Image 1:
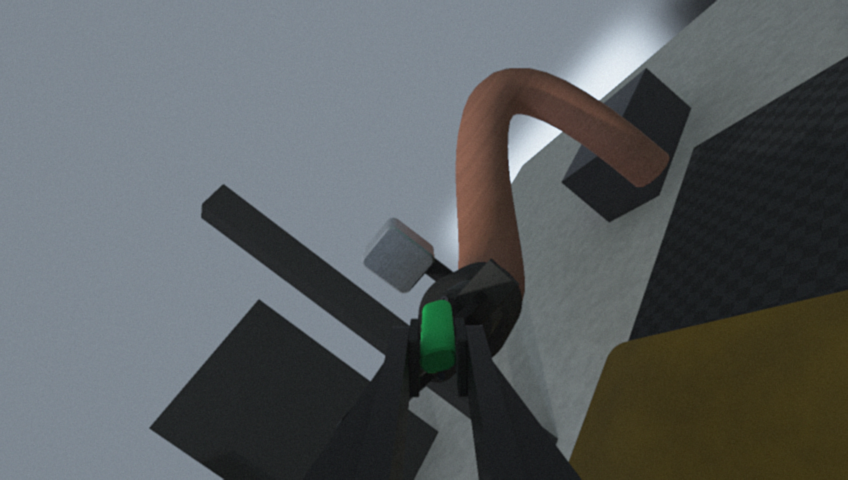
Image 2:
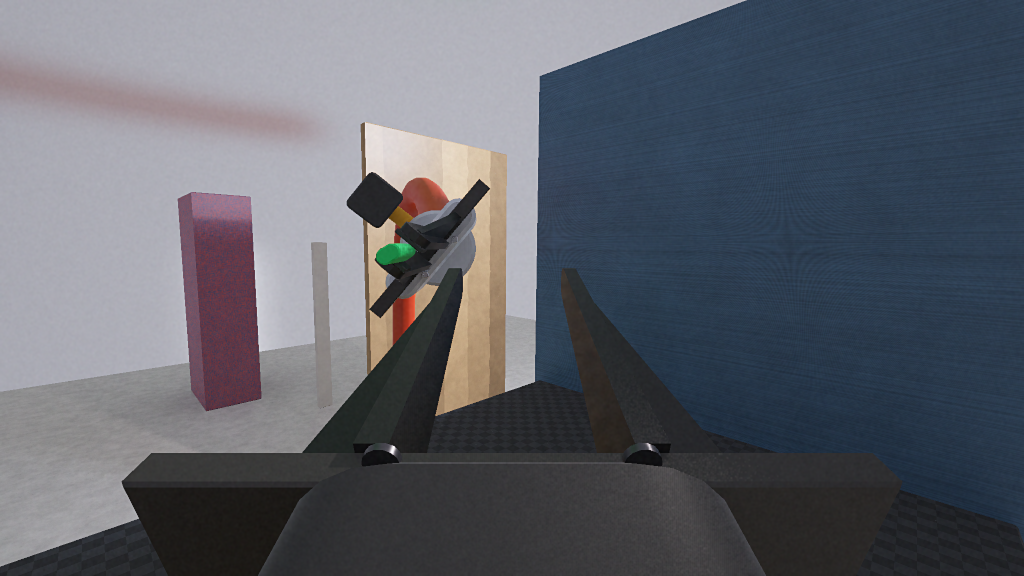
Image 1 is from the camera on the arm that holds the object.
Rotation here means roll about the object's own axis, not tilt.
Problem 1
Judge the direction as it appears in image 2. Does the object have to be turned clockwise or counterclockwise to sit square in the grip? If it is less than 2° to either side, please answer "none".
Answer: counterclockwise
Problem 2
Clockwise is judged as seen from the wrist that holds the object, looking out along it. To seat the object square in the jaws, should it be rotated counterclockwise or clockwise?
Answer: clockwise
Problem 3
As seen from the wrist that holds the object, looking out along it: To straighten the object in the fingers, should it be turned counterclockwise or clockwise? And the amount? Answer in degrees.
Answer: 17° clockwise
